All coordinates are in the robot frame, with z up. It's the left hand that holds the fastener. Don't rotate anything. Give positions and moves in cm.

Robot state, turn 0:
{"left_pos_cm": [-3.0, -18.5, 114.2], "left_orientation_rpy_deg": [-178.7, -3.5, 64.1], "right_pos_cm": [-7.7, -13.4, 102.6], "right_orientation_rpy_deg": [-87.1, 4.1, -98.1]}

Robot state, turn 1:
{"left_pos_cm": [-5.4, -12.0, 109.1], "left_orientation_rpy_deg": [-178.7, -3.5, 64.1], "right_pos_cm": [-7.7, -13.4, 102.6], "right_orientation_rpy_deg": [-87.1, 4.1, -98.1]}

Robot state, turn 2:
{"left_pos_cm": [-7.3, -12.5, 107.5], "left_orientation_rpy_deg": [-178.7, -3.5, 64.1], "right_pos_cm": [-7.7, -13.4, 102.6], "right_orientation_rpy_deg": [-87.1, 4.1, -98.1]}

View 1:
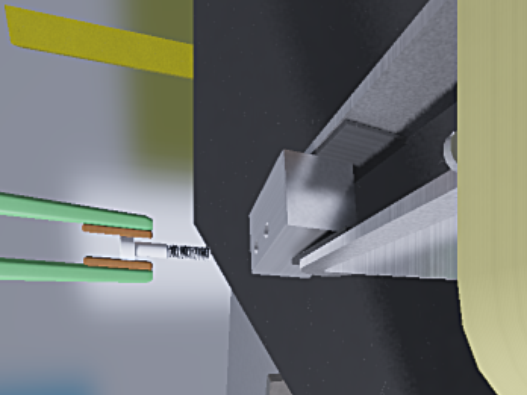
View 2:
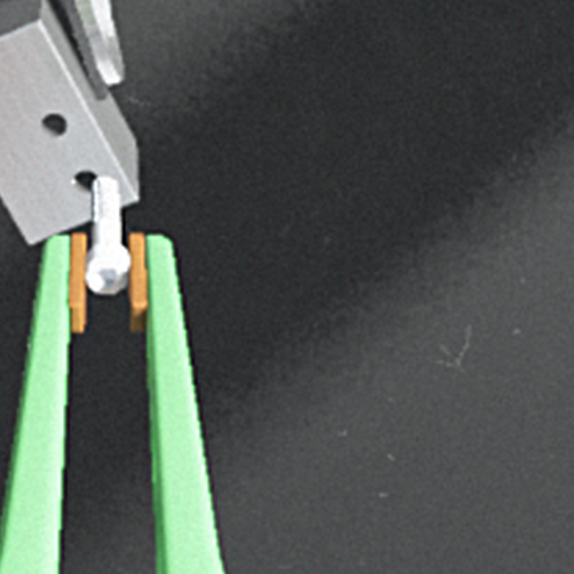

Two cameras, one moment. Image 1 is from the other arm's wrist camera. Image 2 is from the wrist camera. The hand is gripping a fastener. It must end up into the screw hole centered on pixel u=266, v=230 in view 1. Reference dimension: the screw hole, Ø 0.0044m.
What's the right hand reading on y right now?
-13.4 cm
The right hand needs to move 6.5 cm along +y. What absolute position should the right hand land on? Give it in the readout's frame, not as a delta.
[-7.7, -6.9, 102.6]
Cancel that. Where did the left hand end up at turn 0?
[-3.0, -18.5, 114.2]
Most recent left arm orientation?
[-178.7, -3.5, 64.1]
